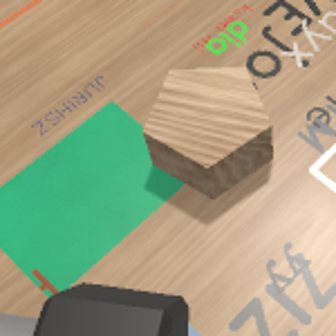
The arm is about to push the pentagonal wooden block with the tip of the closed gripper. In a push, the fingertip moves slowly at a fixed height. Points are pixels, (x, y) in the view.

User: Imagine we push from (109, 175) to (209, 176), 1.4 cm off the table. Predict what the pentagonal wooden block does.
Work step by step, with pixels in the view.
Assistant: In the view, it goes mostly right.
The center of mass is at (210, 128).
The push's line passes below the center of mass.
Pushing right, below the center of mass, turns it counterclockwise.
Answer: It slides, and turns counterclockwise by about 20° (seen from above).
